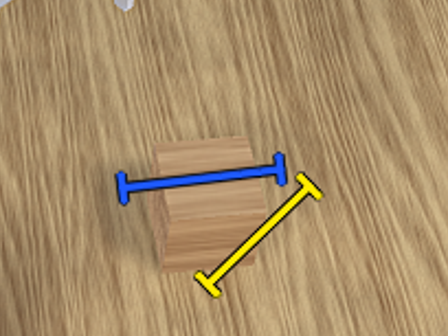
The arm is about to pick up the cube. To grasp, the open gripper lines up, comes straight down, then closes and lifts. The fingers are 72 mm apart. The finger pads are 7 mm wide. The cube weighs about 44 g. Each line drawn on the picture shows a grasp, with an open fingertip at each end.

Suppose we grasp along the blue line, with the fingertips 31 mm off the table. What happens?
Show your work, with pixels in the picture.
Open fingertips: (122, 188) and (280, 169)
Way in: clear.
The fingers overlap it by 11 mm from their tips.
Width at the pads: 41 mm
Once gripped, the pads press on it head-on.
Weight: about 44 g
Center of mass: (204, 205), 7 mm horizontally from the middle of where it's gripped
The pads can hold that.
Answer: It's held firmly, and lifts cleanly.
